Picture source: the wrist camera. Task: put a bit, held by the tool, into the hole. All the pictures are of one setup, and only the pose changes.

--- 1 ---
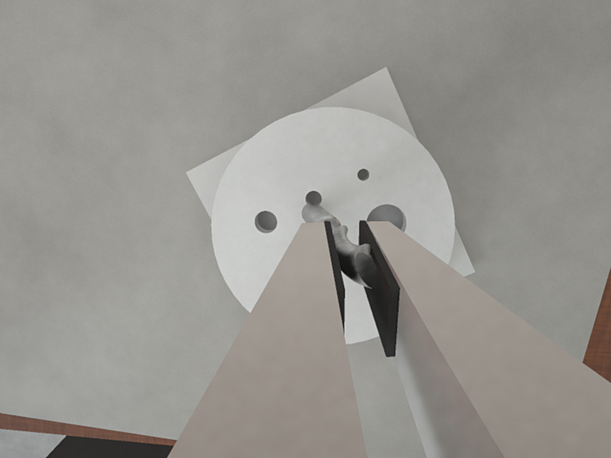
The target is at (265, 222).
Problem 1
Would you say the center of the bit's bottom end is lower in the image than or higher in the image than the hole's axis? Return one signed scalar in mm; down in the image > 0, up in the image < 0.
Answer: -5.1
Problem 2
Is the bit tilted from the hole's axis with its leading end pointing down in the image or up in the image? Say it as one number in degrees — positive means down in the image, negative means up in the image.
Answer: 0

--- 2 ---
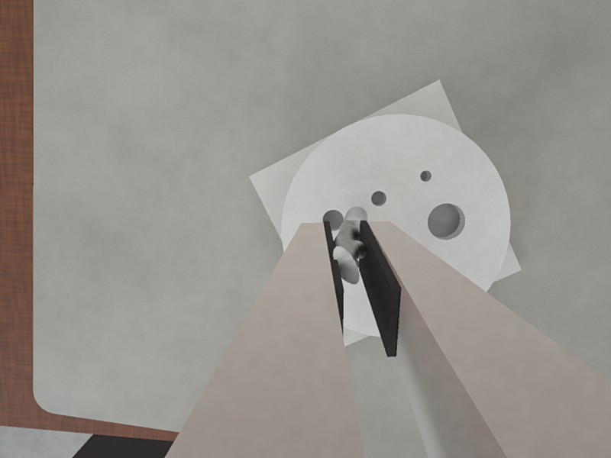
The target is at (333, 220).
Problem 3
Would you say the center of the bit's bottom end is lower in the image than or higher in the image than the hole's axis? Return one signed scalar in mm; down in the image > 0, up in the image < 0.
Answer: -3.8
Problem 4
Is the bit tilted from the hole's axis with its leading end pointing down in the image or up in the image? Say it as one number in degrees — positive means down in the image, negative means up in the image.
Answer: -1

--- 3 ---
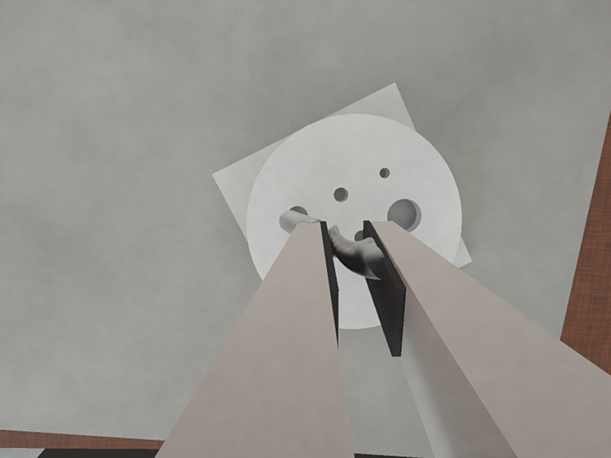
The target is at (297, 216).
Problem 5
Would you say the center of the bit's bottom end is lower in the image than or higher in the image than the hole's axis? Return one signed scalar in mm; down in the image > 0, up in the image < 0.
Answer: -0.7
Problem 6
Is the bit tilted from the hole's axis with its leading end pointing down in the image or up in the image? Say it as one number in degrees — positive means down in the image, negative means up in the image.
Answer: 1

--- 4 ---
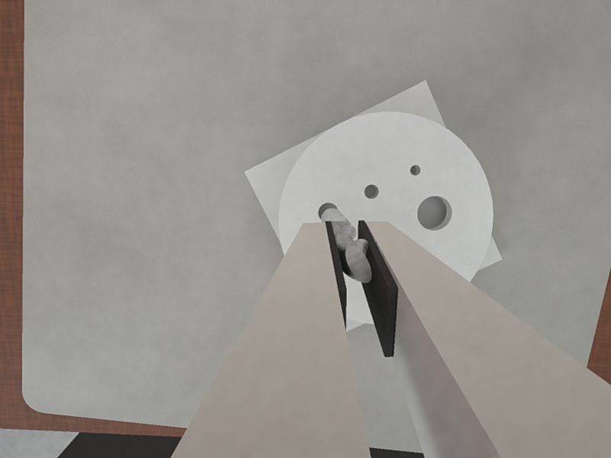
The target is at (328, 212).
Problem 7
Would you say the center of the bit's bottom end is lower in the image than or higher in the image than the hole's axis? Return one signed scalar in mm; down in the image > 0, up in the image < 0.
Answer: 0.0
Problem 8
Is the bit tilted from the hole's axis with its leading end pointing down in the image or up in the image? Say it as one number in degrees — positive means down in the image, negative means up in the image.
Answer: 0

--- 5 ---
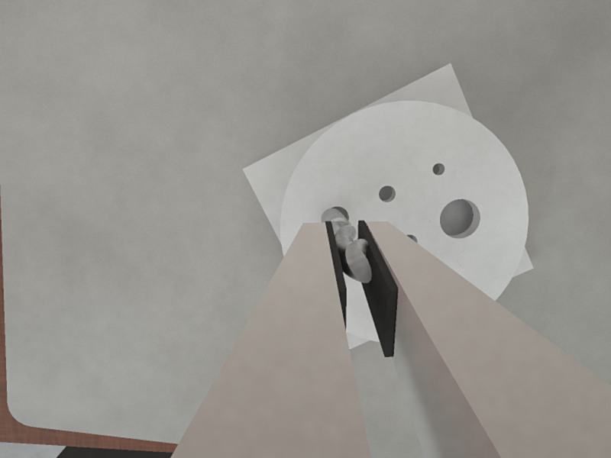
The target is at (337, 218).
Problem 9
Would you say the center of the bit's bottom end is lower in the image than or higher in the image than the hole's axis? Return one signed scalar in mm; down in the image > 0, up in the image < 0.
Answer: 0.2
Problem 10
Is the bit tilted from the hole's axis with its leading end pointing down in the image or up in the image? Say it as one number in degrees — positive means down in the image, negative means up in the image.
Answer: 2

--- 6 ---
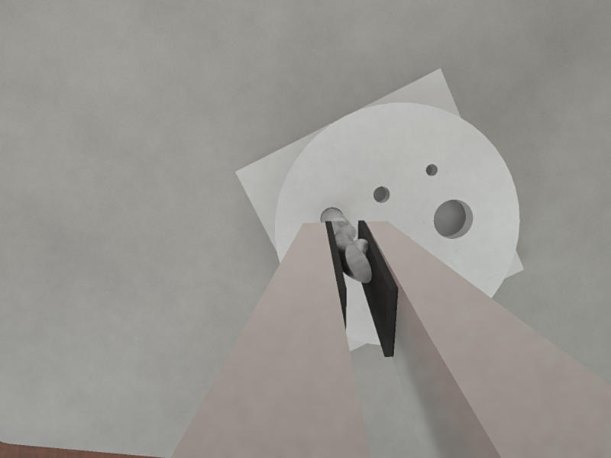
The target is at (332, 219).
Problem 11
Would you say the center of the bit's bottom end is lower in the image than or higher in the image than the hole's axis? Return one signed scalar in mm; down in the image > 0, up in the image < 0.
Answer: -0.1
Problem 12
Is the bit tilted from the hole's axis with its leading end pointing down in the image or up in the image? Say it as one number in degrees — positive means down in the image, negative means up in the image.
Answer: 0

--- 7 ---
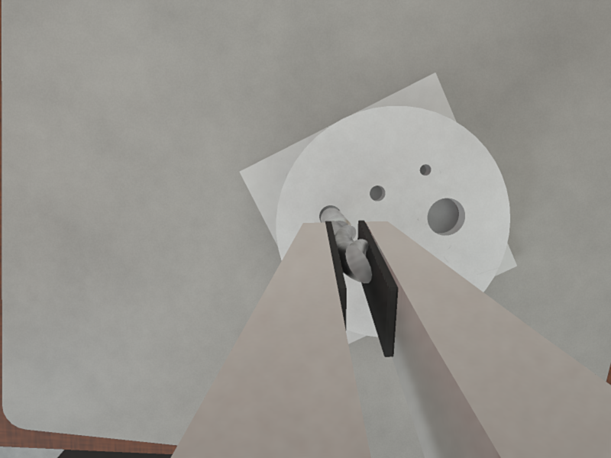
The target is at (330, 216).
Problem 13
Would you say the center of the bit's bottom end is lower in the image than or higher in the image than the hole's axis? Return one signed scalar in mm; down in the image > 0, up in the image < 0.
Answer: -0.2
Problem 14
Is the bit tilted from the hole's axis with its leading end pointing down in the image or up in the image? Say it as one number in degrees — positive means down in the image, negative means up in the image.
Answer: 0

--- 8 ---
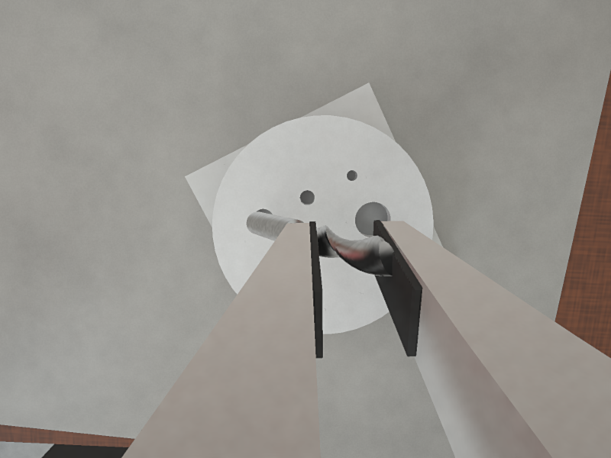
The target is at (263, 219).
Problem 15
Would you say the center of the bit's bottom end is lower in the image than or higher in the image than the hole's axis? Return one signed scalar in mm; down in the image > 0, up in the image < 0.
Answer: -1.6
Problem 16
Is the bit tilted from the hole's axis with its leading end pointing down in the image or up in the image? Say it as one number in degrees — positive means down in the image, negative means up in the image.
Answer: 1
